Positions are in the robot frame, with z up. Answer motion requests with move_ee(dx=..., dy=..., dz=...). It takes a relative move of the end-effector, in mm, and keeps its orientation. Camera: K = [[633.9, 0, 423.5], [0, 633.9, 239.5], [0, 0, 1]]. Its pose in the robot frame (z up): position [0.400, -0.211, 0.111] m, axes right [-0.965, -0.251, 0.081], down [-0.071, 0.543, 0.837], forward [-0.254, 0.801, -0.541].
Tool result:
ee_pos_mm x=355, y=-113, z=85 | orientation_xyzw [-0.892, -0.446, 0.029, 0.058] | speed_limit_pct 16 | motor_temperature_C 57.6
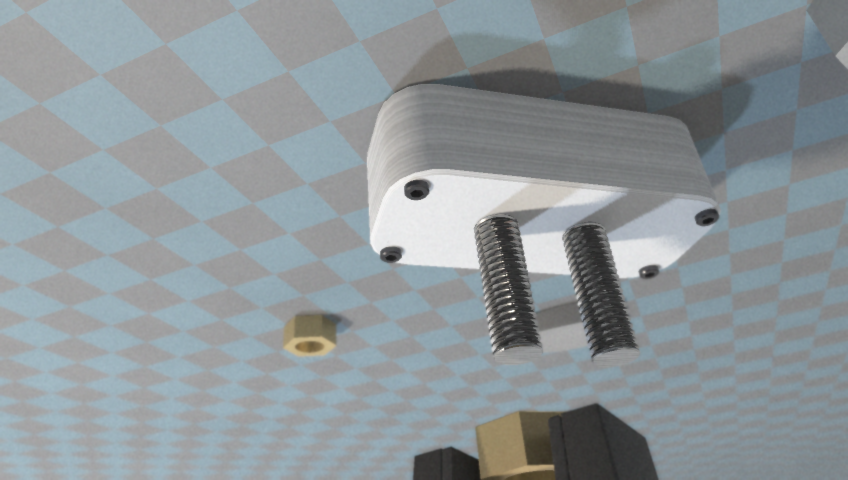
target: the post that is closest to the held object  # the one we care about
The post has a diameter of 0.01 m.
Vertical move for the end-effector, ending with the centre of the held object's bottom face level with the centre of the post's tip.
move_ee(dx=0, dy=0, dz=-15)
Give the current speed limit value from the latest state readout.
16%
